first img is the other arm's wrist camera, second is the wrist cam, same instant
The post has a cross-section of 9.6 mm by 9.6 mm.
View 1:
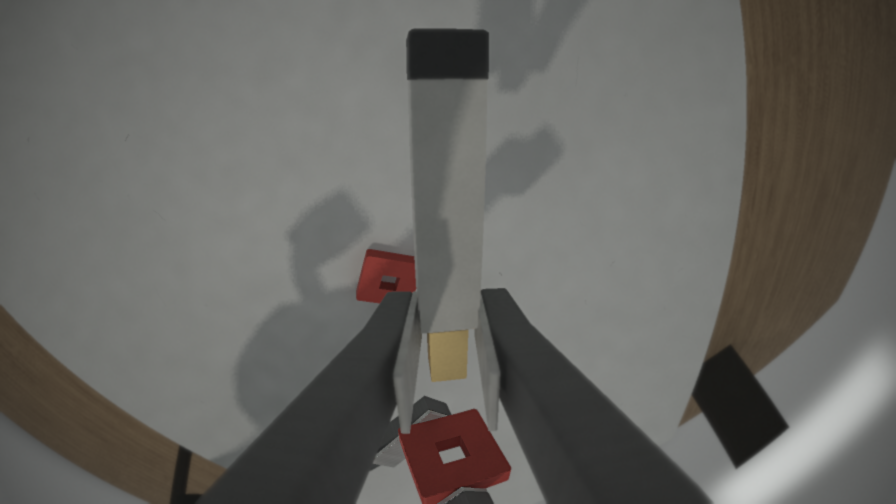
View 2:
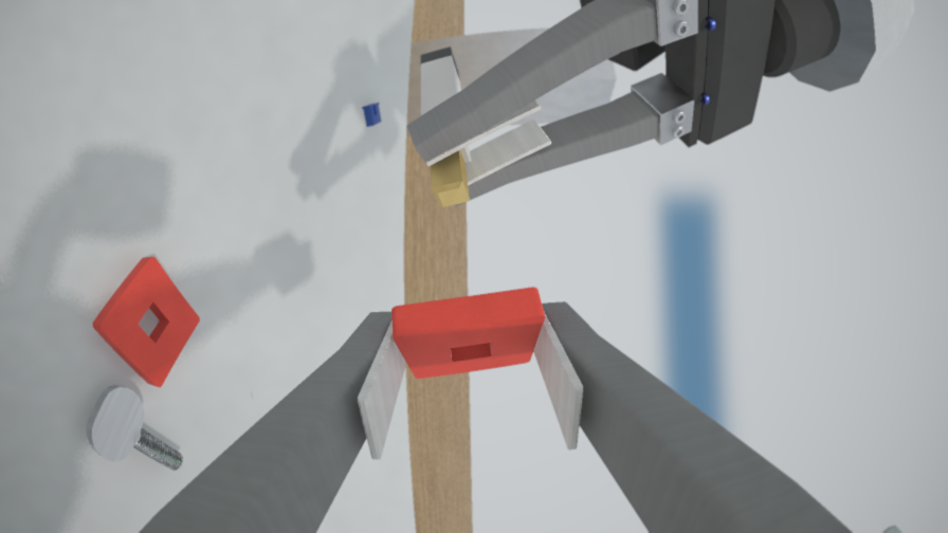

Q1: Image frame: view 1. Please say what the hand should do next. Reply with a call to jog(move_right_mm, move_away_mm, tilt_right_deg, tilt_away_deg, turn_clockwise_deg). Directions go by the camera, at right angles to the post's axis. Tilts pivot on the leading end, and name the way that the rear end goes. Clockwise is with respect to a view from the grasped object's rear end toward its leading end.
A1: jog(-1.7, 0.3, 0, 3, -12)
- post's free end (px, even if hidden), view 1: (446, 371)
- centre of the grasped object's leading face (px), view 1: (452, 449)
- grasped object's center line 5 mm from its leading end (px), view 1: (452, 456)
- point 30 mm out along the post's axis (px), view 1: (447, 431)
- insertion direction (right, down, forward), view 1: [0.00, -0.89, -0.46]
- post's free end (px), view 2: (451, 197)
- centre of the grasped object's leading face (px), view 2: (467, 326)
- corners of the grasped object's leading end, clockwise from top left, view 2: (389, 305), (538, 285), (524, 339), (413, 355)
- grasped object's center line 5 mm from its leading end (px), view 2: (470, 344)
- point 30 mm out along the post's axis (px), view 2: (459, 284)
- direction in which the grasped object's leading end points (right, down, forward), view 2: [-0.15, -0.84, 0.53]
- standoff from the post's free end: 41.1 mm
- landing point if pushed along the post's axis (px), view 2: (454, 200)
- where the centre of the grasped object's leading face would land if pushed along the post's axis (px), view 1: (452, 372)

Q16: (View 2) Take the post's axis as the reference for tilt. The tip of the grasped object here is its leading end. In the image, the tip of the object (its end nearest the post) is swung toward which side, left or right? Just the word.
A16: left
